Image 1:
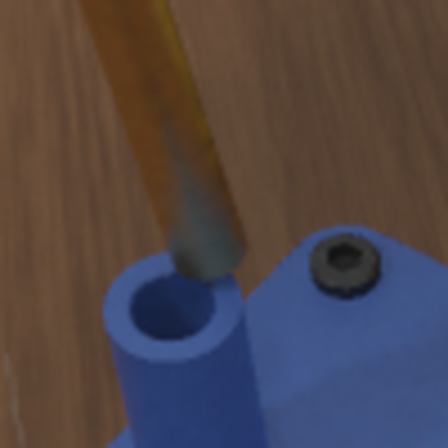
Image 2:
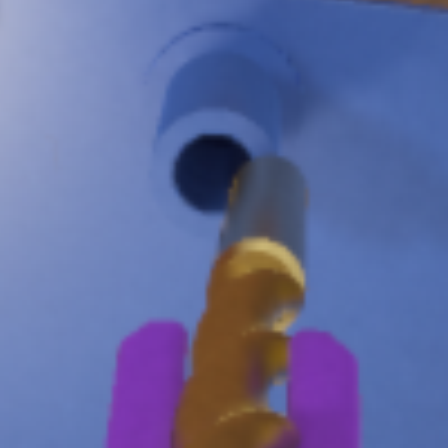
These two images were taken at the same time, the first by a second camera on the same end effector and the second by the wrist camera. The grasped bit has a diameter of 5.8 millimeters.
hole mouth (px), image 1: [172, 305]
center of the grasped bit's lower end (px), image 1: [211, 256]
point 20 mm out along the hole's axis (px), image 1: [130, 105]
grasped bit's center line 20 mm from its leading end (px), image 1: [140, 50]
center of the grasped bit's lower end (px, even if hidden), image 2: [270, 192]
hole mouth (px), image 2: [214, 174]
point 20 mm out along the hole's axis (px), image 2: [205, 256]
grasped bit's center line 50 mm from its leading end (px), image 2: [248, 351]
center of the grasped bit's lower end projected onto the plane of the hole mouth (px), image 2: [270, 187]
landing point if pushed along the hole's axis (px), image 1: [213, 269]

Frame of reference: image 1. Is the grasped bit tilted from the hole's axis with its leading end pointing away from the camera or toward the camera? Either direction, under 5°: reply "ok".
ok

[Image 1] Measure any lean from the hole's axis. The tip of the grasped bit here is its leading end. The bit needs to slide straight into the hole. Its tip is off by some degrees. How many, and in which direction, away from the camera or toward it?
4 degrees, toward the camera.

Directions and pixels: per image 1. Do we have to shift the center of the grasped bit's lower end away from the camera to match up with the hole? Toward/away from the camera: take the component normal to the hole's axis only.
no

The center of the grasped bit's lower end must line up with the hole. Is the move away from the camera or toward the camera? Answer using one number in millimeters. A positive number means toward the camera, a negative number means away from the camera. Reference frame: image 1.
3

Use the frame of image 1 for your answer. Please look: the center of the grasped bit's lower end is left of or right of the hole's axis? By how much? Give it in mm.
right, 3 mm

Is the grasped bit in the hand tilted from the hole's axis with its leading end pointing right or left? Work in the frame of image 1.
right

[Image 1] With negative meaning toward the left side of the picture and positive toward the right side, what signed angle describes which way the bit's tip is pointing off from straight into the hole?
+6°

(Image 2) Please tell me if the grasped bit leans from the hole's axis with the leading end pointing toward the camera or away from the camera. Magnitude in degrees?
away, 7°

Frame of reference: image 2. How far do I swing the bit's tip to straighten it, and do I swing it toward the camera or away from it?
7°, toward the camera
